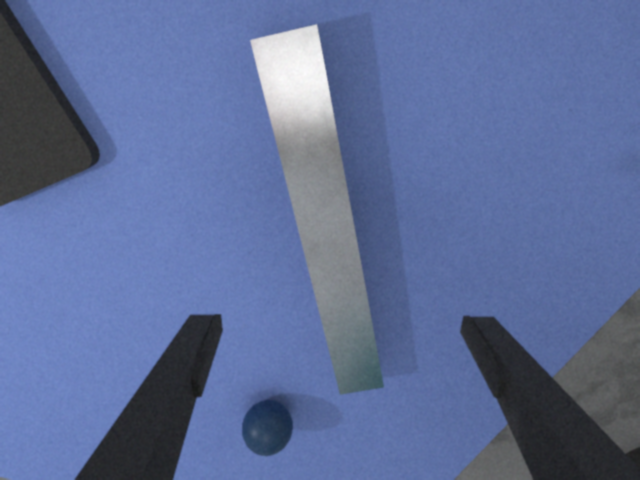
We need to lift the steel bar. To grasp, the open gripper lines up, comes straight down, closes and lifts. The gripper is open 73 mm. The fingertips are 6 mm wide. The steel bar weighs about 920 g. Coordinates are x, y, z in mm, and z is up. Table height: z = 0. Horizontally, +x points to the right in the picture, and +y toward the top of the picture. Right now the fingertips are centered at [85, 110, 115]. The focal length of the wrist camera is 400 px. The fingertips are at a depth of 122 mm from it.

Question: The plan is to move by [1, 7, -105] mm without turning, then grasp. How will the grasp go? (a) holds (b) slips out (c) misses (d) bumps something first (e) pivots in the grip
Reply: e
